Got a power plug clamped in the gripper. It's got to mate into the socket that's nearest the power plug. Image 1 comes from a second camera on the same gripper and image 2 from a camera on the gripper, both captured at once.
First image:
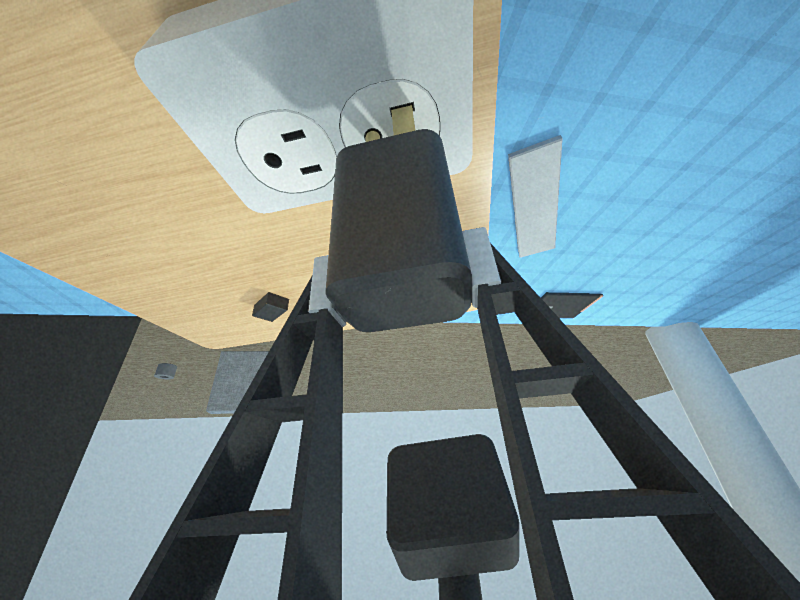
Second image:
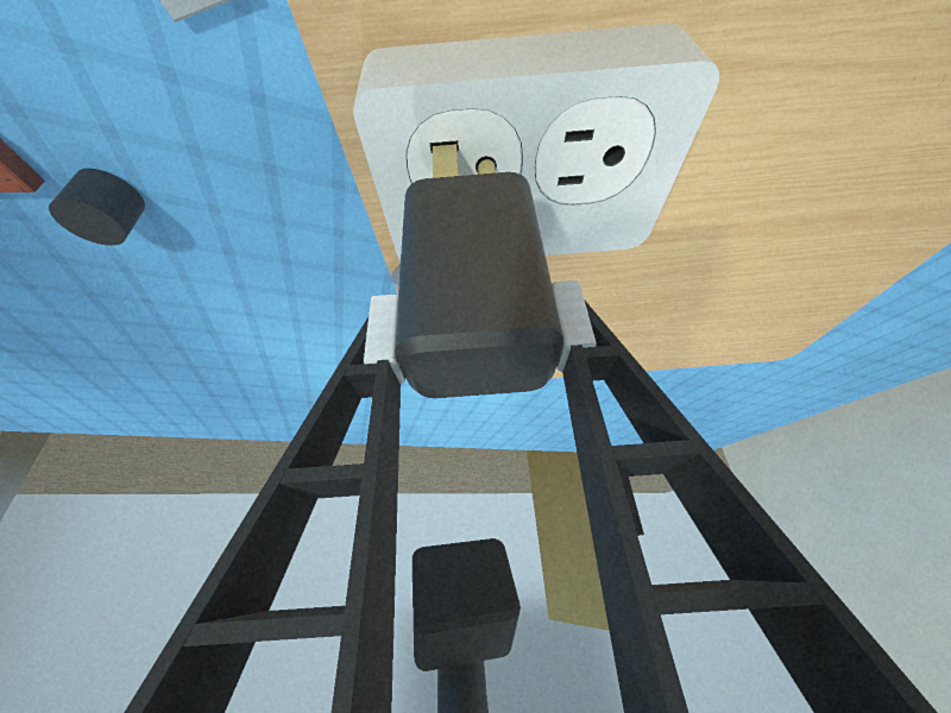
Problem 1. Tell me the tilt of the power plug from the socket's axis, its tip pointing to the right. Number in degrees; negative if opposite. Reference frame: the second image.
0.0
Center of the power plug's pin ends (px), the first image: (390, 133)
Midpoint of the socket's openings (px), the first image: (390, 133)
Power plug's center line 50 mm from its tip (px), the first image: (399, 252)
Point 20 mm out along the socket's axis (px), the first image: (393, 172)
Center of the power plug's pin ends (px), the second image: (465, 168)
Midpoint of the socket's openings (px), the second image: (465, 168)
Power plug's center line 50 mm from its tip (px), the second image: (476, 308)
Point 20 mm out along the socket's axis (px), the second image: (468, 214)
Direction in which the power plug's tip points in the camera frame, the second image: [-0.06, -0.86, 0.51]
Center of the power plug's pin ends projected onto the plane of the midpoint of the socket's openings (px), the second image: (465, 168)
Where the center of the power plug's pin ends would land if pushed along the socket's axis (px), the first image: (390, 133)

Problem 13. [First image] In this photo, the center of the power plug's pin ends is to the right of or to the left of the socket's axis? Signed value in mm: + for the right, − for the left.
-0.1
